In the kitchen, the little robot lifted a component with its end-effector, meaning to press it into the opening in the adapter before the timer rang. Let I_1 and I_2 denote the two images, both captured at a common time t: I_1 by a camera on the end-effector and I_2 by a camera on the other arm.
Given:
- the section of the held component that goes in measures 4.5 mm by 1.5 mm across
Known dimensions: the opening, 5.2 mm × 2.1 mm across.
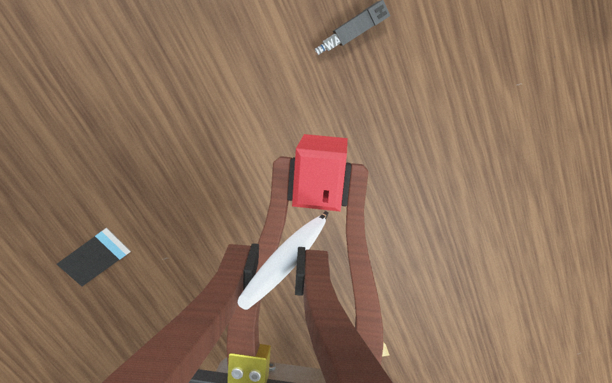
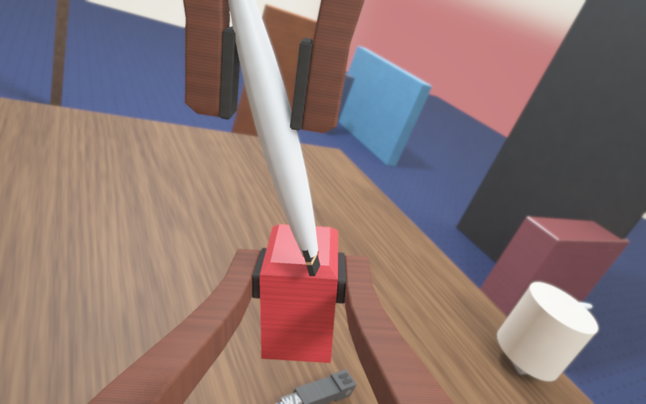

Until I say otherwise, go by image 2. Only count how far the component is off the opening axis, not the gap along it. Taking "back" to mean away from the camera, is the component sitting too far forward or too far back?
too far forward

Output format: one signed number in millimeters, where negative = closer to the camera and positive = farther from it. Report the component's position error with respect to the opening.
-7.9

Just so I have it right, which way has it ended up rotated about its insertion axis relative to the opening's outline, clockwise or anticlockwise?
Clockwise

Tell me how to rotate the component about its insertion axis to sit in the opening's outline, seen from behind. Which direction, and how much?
Counterclockwise, 15 degrees

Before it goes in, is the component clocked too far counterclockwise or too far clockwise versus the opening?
clockwise

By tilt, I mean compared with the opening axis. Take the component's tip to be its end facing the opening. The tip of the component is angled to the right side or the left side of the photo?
It is angled to the right side.

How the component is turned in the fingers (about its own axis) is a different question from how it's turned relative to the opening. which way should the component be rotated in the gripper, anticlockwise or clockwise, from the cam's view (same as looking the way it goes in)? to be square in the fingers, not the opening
anticlockwise
